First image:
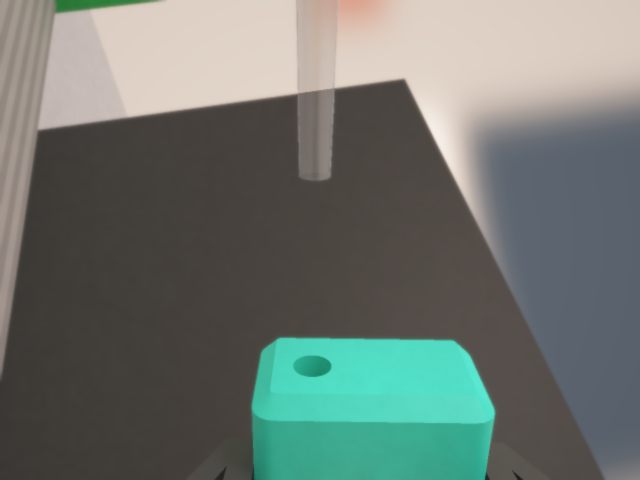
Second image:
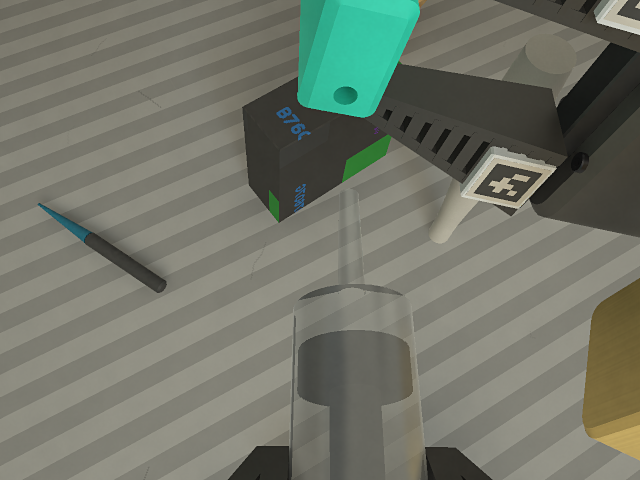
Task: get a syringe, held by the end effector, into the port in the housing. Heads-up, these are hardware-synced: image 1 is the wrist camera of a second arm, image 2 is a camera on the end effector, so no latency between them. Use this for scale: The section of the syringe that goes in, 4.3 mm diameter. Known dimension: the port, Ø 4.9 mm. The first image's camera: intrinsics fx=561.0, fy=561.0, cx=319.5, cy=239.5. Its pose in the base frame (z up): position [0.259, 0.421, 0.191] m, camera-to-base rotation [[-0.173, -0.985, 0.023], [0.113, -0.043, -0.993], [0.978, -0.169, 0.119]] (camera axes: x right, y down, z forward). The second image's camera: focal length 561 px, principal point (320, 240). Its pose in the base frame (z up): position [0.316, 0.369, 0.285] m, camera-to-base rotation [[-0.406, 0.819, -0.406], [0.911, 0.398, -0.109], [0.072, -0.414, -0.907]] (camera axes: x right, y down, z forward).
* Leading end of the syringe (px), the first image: (314, 176)
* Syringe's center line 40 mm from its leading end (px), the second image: (356, 427)
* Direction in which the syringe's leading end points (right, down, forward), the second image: [0.00, -0.85, 0.53]
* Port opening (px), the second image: (345, 95)
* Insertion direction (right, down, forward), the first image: [-0.02, 0.94, 0.35]
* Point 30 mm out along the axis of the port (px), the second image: (349, 220)
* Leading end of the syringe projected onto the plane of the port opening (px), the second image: (345, 95)
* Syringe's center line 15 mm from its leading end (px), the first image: (316, 32)
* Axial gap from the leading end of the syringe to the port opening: 24.5 mm
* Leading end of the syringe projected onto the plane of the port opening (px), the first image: (312, 365)
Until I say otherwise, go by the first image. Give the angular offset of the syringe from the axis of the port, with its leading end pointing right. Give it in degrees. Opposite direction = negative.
0
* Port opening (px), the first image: (312, 365)
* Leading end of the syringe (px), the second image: (348, 194)
